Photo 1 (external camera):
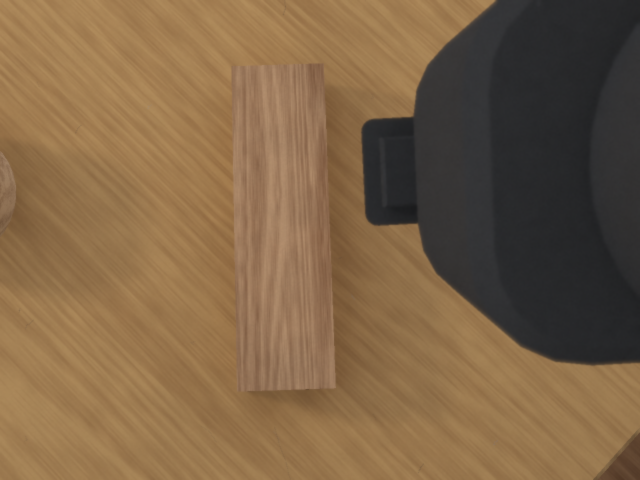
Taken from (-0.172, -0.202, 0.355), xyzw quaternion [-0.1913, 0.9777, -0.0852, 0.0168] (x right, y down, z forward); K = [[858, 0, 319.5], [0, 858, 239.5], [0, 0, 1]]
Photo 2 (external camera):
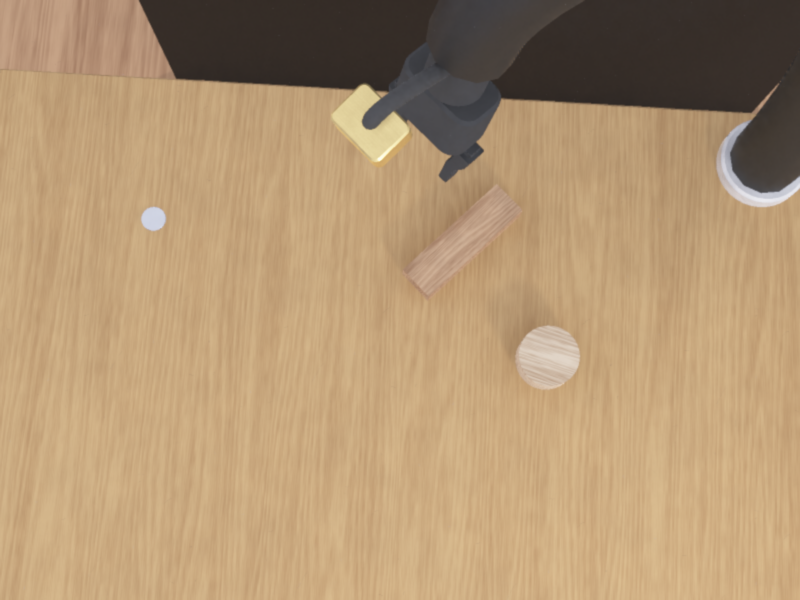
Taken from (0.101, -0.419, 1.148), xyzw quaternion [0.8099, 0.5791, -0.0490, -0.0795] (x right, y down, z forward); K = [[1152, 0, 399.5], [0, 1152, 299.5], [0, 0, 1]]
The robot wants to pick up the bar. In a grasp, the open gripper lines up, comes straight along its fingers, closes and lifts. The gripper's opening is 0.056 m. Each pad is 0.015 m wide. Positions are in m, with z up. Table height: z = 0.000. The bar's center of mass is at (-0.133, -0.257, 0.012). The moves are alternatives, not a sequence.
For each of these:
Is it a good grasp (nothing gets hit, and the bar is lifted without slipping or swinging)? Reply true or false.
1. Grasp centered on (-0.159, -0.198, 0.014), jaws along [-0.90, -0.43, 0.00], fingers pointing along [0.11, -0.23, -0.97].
true
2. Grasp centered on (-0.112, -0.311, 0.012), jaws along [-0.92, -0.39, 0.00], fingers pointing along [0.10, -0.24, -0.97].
true
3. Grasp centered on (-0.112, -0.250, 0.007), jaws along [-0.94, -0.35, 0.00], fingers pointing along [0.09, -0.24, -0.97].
false
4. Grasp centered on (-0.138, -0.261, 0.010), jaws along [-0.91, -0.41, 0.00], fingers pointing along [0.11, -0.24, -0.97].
true
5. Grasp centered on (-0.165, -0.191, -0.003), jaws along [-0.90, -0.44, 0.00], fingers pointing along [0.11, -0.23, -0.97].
false
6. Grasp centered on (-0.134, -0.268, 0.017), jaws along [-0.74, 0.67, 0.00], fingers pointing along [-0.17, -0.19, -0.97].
false
